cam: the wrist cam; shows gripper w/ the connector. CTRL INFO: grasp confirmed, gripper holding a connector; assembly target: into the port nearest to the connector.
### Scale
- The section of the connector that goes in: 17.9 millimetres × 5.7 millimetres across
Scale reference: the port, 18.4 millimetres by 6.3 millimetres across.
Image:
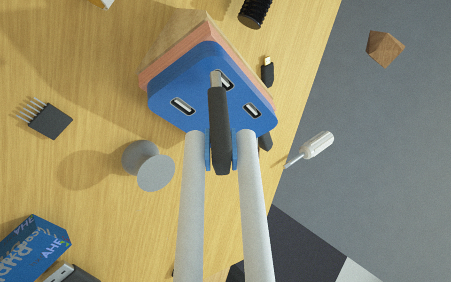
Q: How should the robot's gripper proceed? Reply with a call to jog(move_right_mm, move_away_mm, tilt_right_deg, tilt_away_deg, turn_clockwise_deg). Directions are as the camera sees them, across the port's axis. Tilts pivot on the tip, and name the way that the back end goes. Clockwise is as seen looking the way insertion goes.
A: jog(4.2, 9.3, 8, -4, -34)
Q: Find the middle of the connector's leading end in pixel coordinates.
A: [215, 82]
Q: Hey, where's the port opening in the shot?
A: [222, 80]
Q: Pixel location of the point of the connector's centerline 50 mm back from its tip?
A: [222, 167]
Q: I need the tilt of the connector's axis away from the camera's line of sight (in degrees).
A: 48°
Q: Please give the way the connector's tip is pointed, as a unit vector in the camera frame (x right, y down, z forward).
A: [-0.08, -0.87, 0.49]
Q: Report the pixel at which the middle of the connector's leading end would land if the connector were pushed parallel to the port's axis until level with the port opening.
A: [212, 70]
